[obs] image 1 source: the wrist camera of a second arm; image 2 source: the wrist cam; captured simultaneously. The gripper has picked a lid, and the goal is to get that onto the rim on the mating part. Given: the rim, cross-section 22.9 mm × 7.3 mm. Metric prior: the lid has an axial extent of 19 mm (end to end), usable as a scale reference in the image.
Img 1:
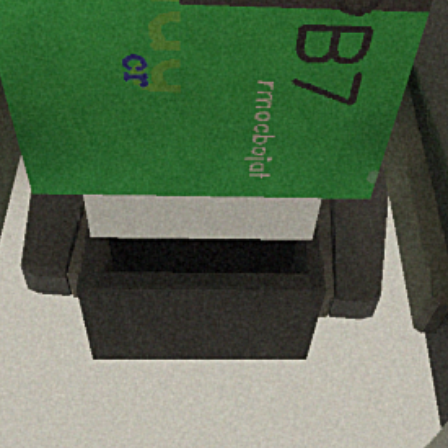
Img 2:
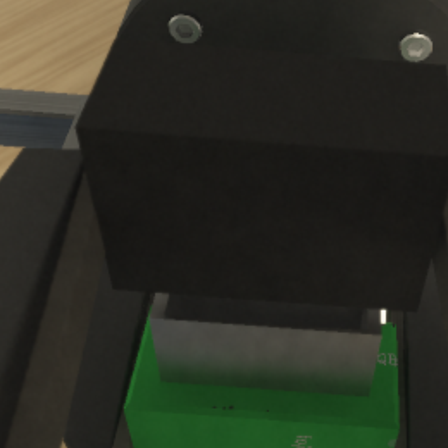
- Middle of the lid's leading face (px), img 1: (203, 241)
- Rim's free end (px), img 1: (203, 208)
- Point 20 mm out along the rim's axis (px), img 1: (200, 298)
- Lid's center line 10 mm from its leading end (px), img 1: (202, 284)
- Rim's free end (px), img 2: (269, 297)
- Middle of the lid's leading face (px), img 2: (271, 254)
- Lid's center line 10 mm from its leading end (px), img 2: (272, 176)
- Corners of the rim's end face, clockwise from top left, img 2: (163, 262), (381, 278), (381, 335), (149, 318)
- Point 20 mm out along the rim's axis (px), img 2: (271, 145)
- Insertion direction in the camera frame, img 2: [-0.06, 0.68, 0.73]
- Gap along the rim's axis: 7 mm
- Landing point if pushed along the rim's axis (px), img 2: (270, 298)
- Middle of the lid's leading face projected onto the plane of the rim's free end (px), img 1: (204, 207)

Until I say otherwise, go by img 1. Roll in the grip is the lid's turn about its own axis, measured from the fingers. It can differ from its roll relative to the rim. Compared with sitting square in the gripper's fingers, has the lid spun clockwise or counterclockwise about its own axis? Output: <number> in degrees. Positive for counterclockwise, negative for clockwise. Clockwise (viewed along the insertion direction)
-5

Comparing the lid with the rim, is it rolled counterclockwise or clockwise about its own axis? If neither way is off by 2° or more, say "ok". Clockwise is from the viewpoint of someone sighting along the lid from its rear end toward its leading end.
ok

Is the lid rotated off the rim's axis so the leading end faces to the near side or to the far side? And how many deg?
0°

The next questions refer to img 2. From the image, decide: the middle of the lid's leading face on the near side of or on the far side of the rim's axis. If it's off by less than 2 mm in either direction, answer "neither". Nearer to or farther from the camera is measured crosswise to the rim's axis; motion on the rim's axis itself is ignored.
neither
